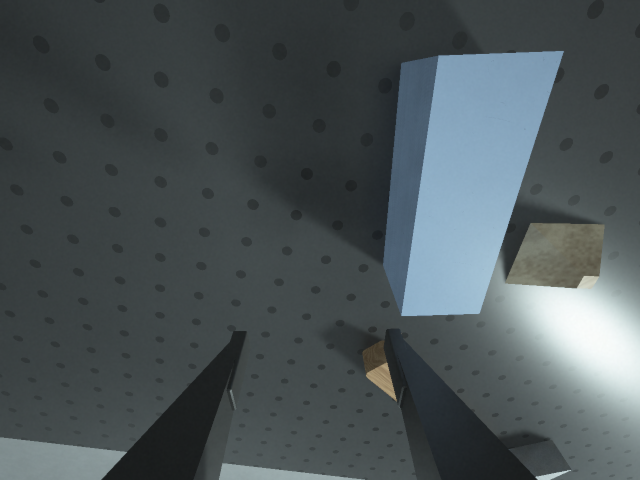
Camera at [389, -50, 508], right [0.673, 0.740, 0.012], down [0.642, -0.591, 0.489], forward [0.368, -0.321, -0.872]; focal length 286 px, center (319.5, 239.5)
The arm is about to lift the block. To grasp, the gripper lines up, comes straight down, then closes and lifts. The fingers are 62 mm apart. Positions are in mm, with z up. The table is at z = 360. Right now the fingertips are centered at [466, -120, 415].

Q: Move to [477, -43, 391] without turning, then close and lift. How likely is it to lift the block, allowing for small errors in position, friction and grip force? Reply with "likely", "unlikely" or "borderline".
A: likely

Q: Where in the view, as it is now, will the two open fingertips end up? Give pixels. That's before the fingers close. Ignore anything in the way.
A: [389, 230] and [523, 229]

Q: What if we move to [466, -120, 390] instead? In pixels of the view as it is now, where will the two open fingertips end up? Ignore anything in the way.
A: [259, 302] and [374, 300]
